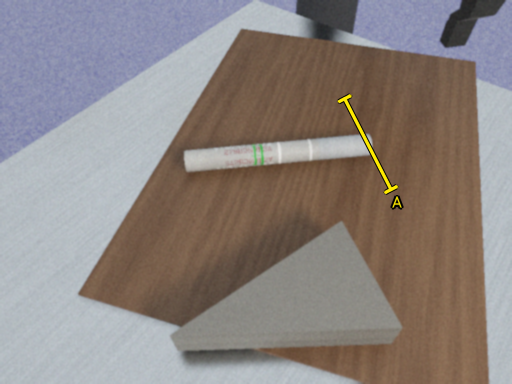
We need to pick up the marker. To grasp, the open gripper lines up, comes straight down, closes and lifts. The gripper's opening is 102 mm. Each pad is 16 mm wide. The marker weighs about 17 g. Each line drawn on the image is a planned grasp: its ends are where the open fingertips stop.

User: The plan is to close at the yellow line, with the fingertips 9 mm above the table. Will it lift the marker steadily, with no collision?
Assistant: Yes
